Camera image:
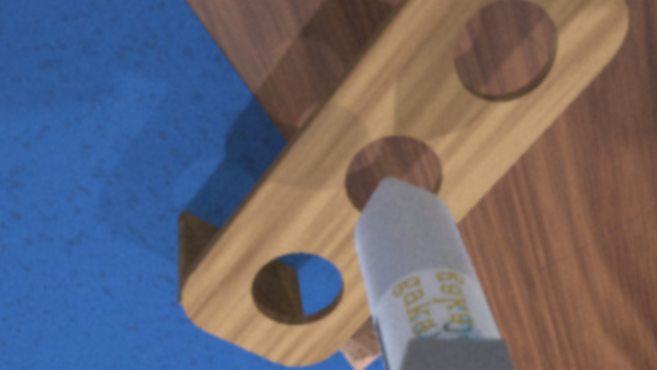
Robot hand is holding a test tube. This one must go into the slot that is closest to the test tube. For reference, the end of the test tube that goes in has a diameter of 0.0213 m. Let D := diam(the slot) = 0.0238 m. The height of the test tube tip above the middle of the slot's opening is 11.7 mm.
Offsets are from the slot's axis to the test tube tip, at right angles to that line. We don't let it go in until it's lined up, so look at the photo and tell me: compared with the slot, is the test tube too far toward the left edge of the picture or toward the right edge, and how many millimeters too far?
Toward the left edge, 1.4 mm
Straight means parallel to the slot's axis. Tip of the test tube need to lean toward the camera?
Yes
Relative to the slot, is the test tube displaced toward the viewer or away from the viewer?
Toward the viewer
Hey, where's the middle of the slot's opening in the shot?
(394, 180)
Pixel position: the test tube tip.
(390, 187)
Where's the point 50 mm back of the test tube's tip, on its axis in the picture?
(432, 322)
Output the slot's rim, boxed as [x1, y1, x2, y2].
[344, 135, 442, 222]
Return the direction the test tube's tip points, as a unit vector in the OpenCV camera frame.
[-0.21, -0.66, 0.72]
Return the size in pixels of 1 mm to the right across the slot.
4.2
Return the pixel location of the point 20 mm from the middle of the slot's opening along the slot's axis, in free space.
(409, 228)
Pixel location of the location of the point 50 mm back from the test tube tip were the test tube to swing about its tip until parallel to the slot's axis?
(433, 332)
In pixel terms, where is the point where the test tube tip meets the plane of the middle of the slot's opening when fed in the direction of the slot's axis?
(382, 160)
